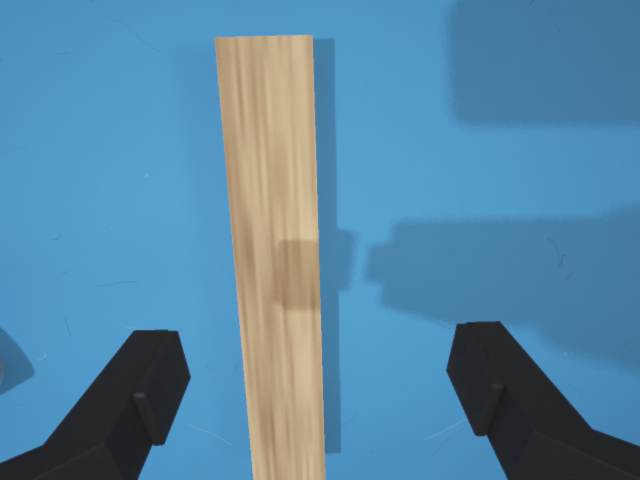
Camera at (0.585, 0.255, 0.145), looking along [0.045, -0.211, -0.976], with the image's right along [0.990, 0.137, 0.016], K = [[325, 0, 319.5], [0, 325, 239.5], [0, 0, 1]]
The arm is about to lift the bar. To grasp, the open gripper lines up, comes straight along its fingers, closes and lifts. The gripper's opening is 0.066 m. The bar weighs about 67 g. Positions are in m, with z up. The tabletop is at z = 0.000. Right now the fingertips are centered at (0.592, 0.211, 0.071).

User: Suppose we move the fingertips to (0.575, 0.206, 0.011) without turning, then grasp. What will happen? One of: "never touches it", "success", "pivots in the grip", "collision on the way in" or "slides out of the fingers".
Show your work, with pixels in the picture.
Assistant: Open fingertips: (199, 283) and (352, 279)
Their height above the table: 0.011 m
Way in: clear.
The fingers overlap it by 0.008 m from their tips.
Width at the pads: 0.034 m
Once gripped, the pads press on it head-on.
Weight: about 67 g
Center of mass: (280, 286)
The pads can hold that.
Answer: success
